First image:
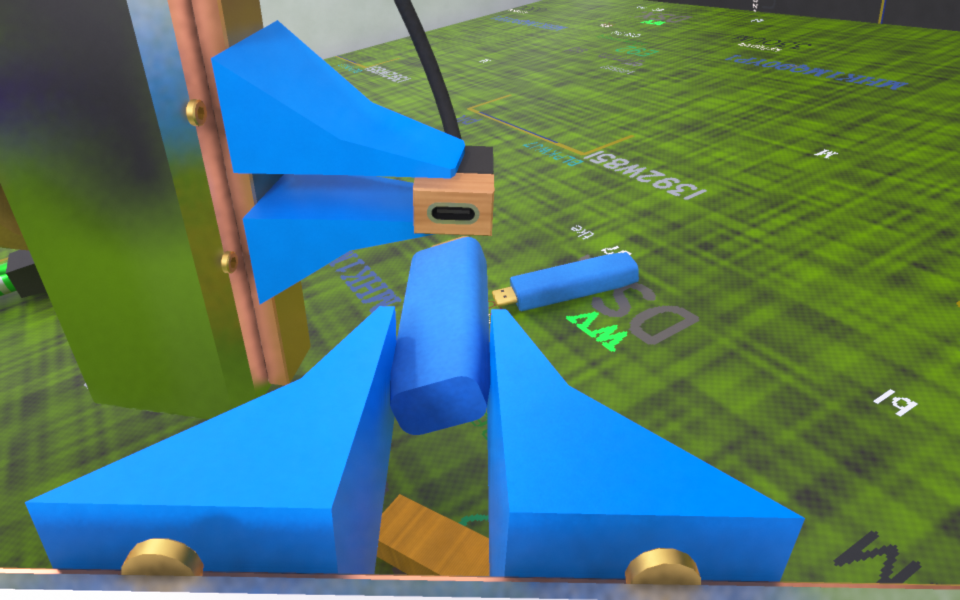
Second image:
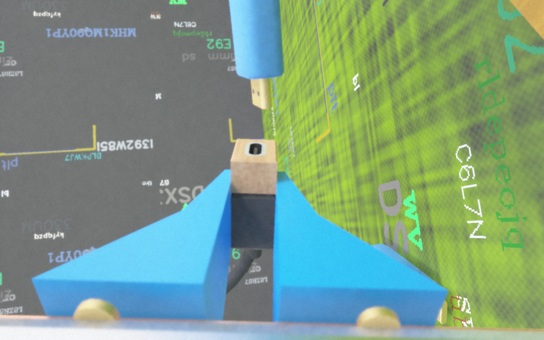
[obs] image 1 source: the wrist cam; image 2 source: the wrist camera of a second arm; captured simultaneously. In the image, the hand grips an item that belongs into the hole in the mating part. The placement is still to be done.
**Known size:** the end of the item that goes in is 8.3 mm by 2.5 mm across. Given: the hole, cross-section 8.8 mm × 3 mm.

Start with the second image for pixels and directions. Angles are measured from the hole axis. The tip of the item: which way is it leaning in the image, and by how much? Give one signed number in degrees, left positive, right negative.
-6°
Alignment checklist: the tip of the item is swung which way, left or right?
right
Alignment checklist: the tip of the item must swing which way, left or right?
left
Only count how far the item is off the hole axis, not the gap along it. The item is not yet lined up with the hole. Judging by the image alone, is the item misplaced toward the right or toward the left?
Toward the right
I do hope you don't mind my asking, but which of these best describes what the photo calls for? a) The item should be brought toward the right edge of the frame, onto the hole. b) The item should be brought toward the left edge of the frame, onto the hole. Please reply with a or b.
b
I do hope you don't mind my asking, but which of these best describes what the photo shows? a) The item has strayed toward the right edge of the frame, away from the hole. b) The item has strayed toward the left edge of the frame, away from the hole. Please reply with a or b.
a
